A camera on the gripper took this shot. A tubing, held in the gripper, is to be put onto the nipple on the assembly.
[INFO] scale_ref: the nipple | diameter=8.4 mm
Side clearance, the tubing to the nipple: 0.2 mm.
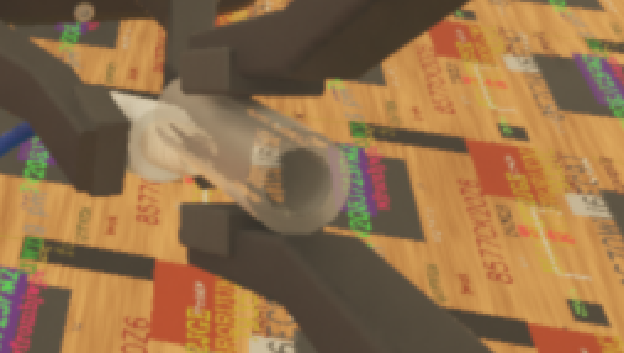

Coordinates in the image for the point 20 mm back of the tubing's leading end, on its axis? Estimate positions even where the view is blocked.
(239, 144)
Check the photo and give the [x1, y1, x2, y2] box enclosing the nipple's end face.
[178, 133, 217, 174]
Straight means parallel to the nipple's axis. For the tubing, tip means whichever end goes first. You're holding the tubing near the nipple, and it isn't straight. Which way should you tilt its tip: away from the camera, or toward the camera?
toward
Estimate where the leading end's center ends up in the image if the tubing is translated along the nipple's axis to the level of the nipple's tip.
(192, 114)
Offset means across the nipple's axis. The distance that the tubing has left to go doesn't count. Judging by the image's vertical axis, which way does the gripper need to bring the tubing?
Down
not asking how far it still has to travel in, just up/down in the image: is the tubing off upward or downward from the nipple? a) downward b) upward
b
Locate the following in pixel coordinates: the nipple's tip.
(198, 154)
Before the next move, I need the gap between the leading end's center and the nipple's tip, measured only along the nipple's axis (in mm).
1 mm
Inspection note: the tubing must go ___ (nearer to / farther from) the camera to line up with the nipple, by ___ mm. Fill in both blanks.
Farther from, 3 mm
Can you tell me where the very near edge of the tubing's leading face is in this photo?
(155, 104)
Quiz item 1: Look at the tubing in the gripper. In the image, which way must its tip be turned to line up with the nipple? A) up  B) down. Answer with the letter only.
B
